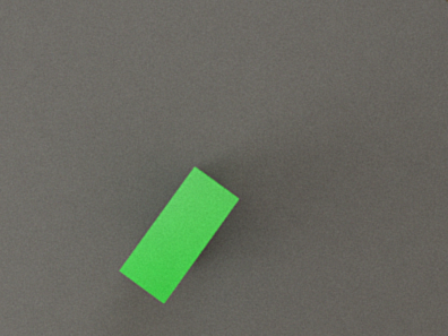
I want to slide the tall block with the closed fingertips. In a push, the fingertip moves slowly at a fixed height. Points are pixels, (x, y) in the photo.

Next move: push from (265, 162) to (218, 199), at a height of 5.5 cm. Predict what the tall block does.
It slides along with almost no turn.

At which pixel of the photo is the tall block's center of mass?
(182, 225)

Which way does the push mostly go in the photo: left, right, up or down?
left
